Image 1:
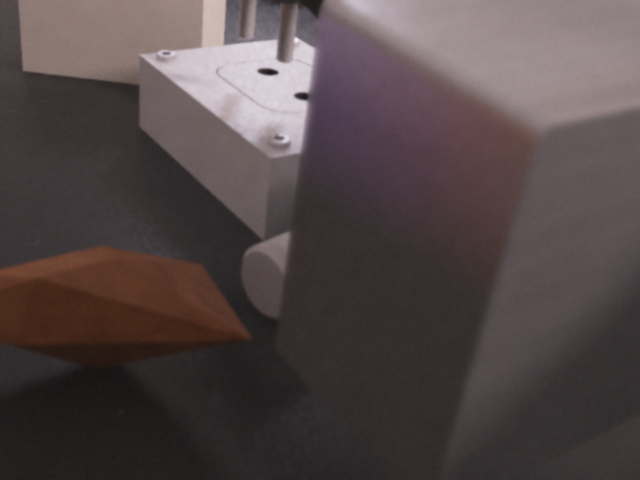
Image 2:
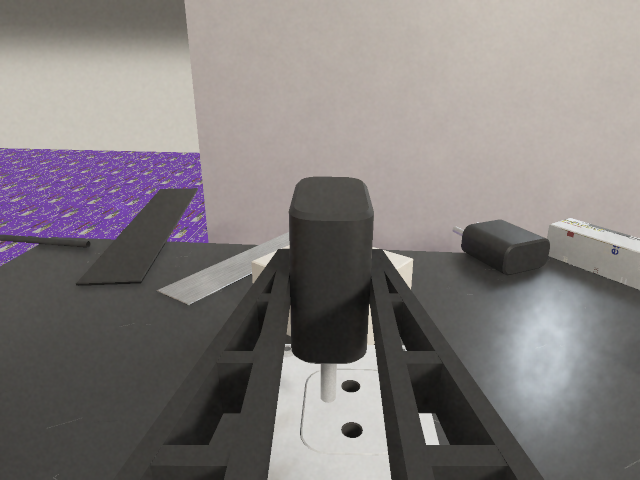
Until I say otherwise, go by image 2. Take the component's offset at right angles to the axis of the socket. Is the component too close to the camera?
No.

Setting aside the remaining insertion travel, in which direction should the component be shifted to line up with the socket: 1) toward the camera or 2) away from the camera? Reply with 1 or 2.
1

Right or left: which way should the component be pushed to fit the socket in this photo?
It should be pushed to the right.

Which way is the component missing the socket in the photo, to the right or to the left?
It's missing it to the left.
